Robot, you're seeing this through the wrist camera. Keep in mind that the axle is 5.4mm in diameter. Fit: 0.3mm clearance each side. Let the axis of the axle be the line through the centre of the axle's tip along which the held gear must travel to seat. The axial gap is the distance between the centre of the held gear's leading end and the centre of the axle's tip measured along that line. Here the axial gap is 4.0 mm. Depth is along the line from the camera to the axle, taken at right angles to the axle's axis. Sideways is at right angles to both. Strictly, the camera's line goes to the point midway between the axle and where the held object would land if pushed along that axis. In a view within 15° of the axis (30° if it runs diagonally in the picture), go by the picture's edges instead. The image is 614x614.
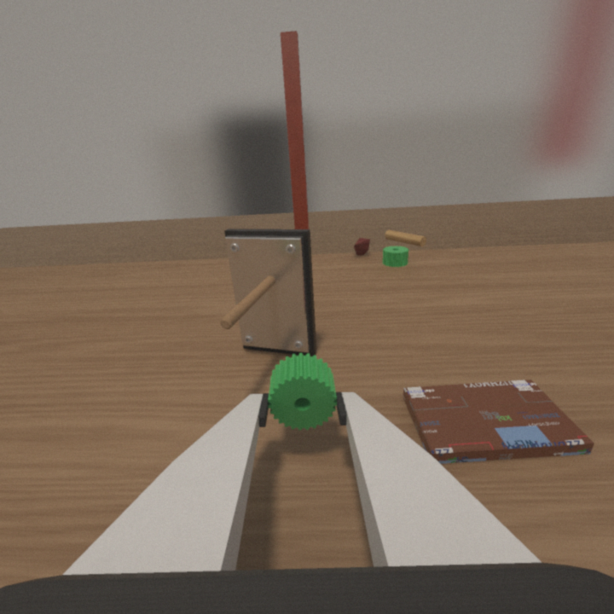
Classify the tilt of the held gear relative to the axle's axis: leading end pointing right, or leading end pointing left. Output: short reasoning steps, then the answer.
Leading end at (302, 379)
10 mm back along its center line: (302, 395)
If it were straight, that would be at (294, 395)
The difference has a component of 6.4 px right
At about 2.62 px/mm, that's 6.4 / 2.62 = 2.4 mm
Its back end leans asin(2.4 / 10) = 14° that way, so its leading end points left
=> Left

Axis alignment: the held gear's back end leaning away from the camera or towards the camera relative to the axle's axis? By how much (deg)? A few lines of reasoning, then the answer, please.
Leading end at (302, 379)
10 mm back along its center line: (302, 395)
If it were straight, that would be at (294, 395)
The difference has a component of 3.6 px towards the camera
At about 1.97 px/mm, that's 3.6 / 1.97 = 1.8 mm
Its back end leans asin(1.8 / 10) = 10° that way, so its leading end points away from the camera
=> Towards, 10°

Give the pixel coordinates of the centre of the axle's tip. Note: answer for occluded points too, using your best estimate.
(225, 324)

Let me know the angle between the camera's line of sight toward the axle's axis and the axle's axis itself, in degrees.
41°

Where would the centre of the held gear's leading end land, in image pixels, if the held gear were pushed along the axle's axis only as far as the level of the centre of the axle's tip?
(305, 373)
